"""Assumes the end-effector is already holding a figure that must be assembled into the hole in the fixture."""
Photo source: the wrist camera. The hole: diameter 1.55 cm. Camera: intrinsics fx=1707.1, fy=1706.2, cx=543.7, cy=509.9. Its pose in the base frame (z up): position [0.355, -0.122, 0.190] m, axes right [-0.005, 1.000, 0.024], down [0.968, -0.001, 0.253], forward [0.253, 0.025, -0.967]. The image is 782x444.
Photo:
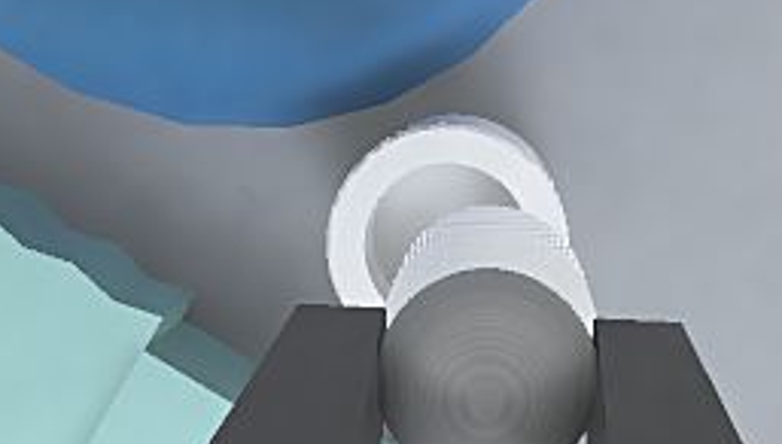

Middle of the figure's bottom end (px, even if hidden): (491, 301)
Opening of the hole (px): (447, 247)
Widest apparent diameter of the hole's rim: 169 px
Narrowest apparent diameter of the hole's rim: 165 px
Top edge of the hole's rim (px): (446, 162)
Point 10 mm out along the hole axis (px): (444, 259)
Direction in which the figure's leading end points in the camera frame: [-0.02, -0.27, 0.96]
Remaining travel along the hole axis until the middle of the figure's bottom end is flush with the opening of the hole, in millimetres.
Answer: Can't tell exactly when looking along the axis: roughly 20 to 37 mm. A side view would help.
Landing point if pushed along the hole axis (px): (492, 265)
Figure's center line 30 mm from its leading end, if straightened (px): (488, 366)
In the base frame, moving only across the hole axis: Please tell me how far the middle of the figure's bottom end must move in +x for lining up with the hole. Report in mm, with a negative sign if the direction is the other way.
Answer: -1.6
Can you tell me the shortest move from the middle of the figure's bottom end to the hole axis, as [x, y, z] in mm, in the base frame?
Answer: [-1.6, -4.2, 0.0]
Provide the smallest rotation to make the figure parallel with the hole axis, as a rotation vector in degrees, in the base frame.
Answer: [0, -1, 0]
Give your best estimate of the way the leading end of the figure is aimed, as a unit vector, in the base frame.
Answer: [-0.01, 0.00, -1.00]
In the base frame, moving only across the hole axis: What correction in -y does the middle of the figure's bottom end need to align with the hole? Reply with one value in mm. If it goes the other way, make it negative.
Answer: 4.2
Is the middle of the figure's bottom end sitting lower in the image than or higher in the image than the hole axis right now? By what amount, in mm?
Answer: Lower, 1.6 mm
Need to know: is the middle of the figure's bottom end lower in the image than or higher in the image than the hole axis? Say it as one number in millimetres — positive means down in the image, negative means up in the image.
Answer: 1.6
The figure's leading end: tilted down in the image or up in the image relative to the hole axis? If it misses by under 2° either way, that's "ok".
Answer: ok
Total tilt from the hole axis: 0.8°
